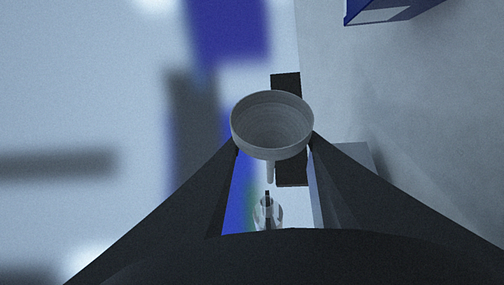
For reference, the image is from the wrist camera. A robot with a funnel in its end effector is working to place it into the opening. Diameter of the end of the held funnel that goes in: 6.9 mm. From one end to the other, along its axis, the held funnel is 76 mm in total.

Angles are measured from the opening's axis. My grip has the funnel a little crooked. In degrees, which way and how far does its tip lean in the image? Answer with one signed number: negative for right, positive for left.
2°

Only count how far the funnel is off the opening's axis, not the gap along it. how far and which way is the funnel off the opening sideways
5.0 mm right

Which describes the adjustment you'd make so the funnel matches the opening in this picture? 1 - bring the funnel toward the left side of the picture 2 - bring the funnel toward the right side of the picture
1
